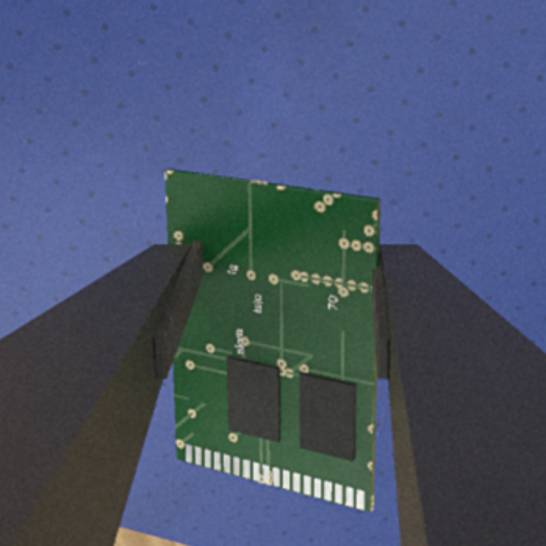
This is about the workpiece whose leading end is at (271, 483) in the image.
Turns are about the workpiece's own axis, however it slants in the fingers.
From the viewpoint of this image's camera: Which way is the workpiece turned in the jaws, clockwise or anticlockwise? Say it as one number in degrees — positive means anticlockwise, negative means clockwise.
-22
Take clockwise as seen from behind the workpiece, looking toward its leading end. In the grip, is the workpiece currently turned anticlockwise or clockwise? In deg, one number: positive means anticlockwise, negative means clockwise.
-22
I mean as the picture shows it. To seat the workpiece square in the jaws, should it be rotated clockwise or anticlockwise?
Anticlockwise
